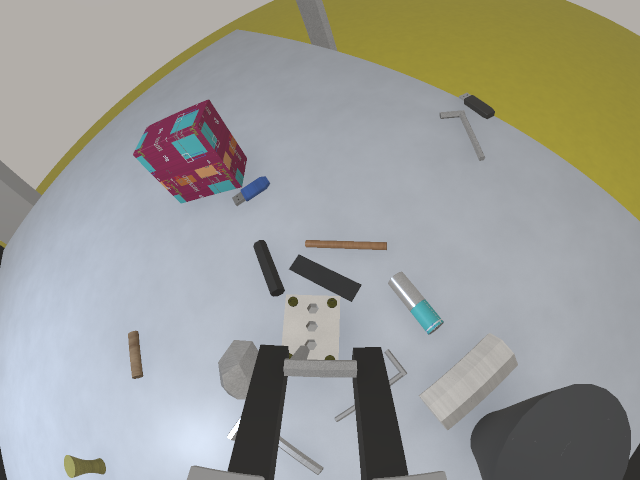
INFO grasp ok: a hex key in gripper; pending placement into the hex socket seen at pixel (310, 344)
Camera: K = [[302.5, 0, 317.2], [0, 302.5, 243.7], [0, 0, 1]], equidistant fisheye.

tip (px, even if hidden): (303, 350)
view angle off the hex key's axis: 7°
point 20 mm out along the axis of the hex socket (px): (308, 339)
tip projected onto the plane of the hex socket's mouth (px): (304, 351)
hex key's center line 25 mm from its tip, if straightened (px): (299, 344)

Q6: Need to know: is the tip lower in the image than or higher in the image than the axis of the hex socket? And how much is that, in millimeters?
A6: lower, 4.6 mm

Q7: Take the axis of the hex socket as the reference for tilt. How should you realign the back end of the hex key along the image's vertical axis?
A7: Tilt it up

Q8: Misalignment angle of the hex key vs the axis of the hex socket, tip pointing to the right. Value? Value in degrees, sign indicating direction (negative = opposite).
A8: -2

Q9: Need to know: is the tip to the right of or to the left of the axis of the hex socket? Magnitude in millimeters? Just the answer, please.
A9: left, 4.2 mm

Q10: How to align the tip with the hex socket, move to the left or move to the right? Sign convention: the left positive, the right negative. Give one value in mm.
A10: -4.2
